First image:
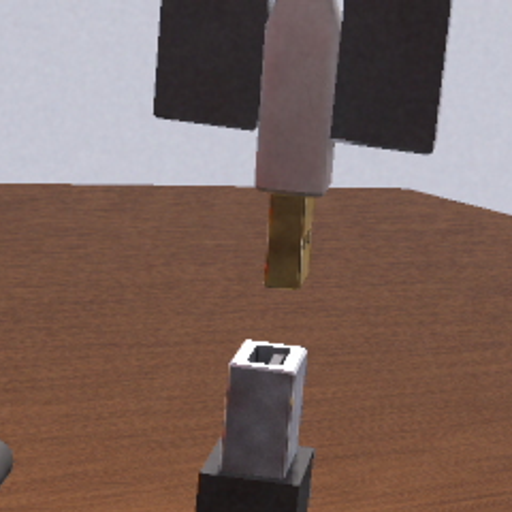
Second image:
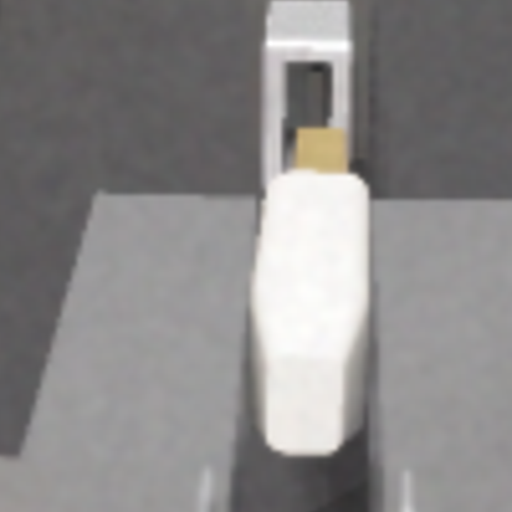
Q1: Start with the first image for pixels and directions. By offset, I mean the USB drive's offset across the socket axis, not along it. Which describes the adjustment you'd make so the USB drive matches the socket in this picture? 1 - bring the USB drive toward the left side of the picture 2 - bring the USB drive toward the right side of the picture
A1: 1
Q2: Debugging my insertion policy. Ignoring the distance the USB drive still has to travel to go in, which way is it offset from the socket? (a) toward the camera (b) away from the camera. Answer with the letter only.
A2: a
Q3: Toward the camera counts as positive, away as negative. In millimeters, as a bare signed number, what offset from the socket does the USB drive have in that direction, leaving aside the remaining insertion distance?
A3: 3
